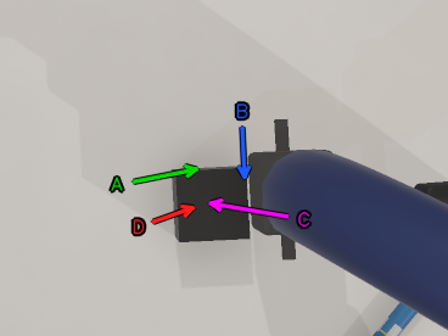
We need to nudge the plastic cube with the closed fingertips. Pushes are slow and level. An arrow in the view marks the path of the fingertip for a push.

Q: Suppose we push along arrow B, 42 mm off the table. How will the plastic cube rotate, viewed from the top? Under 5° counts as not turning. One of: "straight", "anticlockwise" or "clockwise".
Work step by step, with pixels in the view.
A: The push goes from [242, 128] to [244, 176].
In the view, it goes mostly down.
The center of mass is at [209, 203].
The push's line passes right of the center of mass.
Pushing down, right of the center of mass, turns it clockwise.
Answer: clockwise
